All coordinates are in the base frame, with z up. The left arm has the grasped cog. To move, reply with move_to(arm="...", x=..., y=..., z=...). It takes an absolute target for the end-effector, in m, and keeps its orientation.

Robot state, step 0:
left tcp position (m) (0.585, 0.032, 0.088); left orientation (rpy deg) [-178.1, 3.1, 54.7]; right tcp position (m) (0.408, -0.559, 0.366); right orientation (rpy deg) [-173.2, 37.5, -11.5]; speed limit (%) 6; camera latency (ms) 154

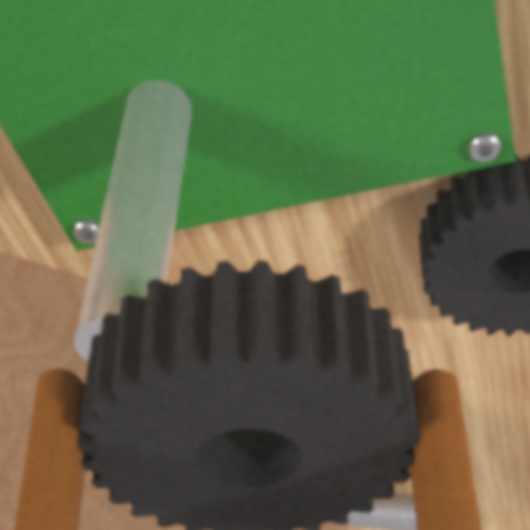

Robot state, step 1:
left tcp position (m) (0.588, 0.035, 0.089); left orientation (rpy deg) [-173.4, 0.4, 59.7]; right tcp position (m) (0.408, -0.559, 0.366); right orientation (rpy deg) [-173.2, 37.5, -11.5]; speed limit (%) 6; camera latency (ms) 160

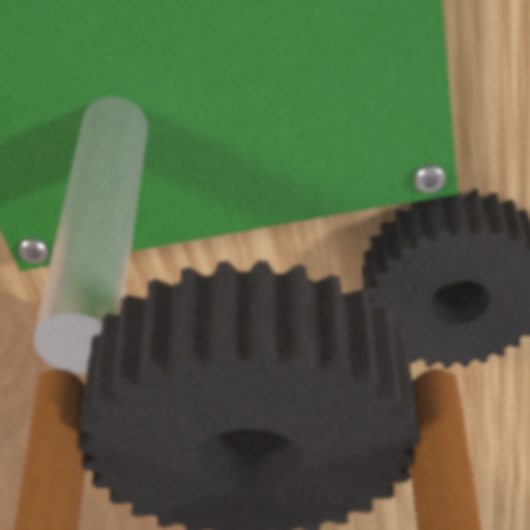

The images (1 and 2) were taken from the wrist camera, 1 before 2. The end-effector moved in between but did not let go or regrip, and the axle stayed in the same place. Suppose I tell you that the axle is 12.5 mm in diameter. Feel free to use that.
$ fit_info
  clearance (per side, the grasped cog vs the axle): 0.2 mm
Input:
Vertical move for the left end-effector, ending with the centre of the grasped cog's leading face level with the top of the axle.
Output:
move_to(arm="left", x=0.588, y=0.035, z=0.071)
